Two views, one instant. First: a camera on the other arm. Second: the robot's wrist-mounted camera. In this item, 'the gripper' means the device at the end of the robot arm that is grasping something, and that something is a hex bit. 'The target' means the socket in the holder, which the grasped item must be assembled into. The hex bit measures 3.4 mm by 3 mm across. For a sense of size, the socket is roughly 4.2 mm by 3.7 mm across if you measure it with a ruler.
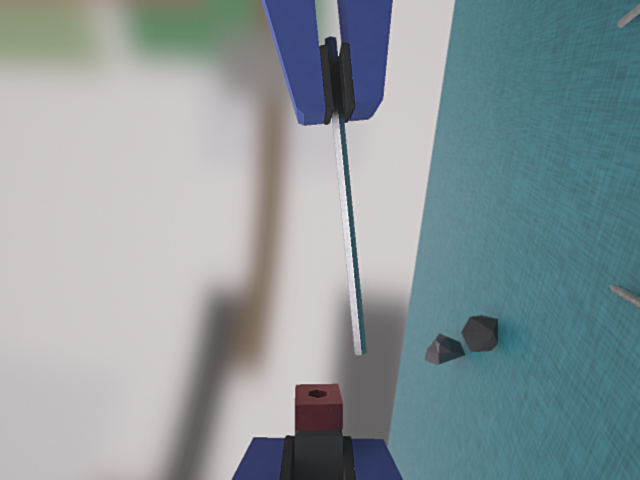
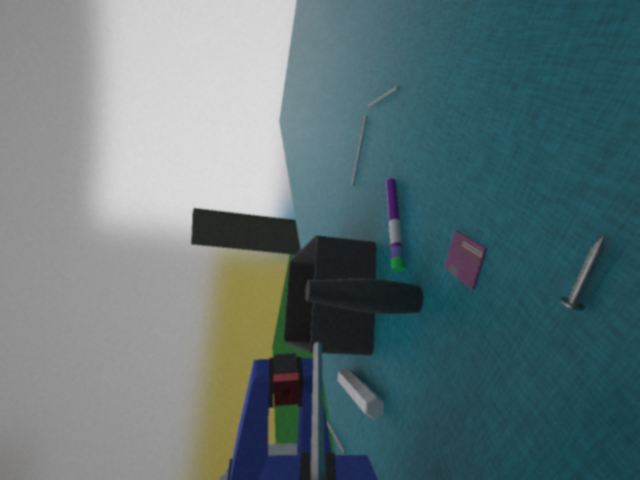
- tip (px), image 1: (360, 353)
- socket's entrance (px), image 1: (317, 393)
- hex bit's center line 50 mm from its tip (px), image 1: (342, 160)
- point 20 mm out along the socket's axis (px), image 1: (318, 298)
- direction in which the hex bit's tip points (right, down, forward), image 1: [0.10, 0.99, 0.05]
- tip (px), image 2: (317, 346)
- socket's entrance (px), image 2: (286, 393)
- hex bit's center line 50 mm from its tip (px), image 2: (317, 441)
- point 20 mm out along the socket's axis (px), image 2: (288, 426)
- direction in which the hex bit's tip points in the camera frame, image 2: [-0.01, -0.19, 0.98]
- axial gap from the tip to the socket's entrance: 2 mm
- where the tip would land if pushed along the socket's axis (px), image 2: (317, 343)
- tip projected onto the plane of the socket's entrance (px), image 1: (360, 362)
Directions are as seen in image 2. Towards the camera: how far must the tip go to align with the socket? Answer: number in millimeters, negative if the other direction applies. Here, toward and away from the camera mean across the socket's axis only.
-18
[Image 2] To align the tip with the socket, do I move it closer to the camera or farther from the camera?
farther
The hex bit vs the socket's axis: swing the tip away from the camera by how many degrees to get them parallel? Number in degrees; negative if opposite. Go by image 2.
+1.3
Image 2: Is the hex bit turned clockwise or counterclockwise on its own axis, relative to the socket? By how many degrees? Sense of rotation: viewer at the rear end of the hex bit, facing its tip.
Unclear from this view: somewhere between 14.0° clockwise and 15.0° counterclockwise. I'd look again from closer, or from another side.
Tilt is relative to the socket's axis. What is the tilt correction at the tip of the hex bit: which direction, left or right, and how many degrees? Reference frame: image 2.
Left, 6.2°
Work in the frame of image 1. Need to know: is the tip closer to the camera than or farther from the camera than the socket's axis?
farther
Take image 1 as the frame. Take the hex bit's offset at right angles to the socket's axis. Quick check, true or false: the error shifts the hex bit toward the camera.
False
